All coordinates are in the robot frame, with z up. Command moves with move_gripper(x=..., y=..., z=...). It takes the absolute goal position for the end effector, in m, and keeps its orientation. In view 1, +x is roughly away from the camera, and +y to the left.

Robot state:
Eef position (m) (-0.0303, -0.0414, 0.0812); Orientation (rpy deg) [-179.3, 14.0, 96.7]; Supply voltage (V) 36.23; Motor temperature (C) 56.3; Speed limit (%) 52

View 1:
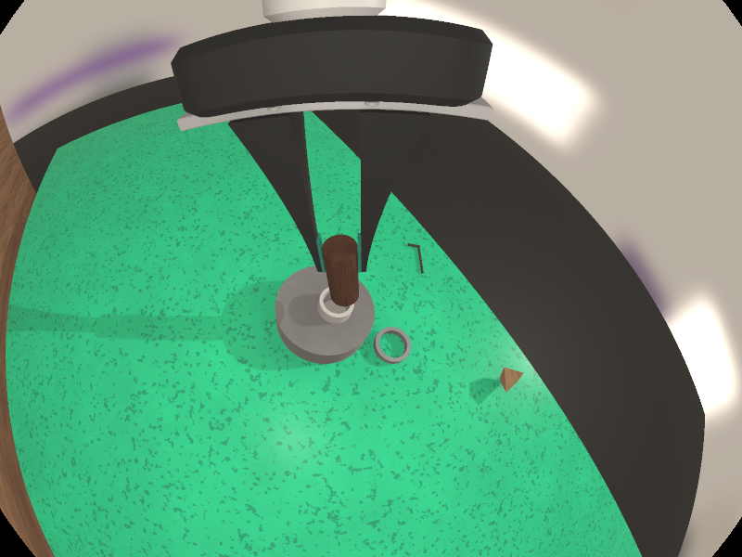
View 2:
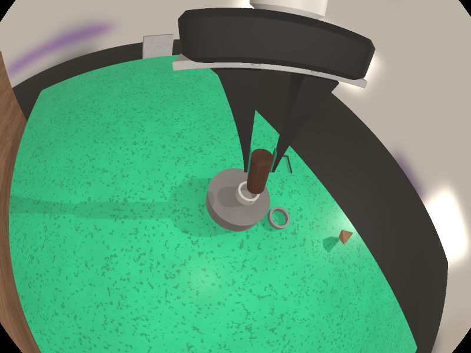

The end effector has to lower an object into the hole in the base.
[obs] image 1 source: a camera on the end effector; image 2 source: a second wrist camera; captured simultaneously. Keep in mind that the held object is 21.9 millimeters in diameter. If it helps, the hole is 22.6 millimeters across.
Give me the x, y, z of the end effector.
(-0.0303, -0.0414, 0.0812)
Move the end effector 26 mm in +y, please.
move_gripper(x=-0.0303, y=-0.0154, z=0.0812)
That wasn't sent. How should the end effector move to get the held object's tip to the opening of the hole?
move_gripper(x=-0.0304, y=-0.0375, z=0.0684)
